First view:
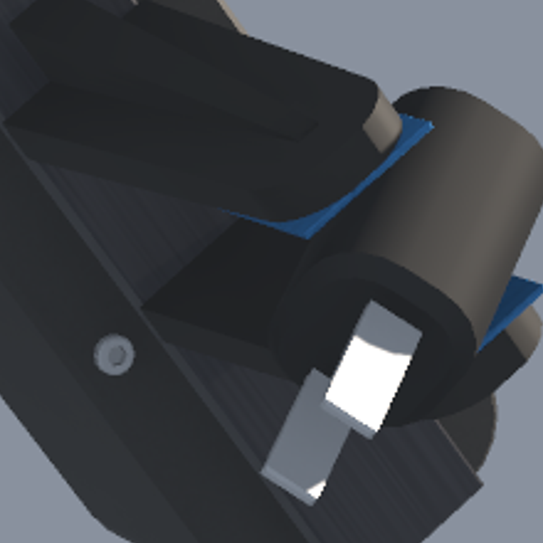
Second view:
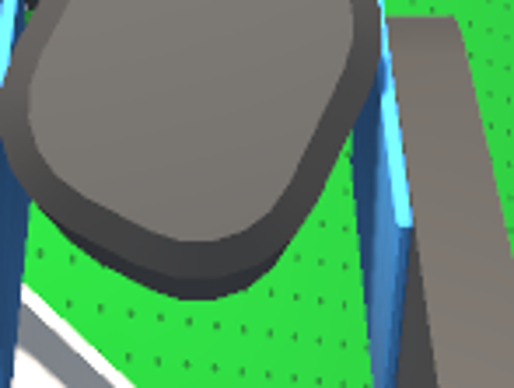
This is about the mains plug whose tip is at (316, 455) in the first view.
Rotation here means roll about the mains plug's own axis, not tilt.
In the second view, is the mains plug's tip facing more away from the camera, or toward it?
Away
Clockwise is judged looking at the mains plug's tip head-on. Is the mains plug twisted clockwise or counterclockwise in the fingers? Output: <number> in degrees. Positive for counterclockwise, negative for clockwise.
27
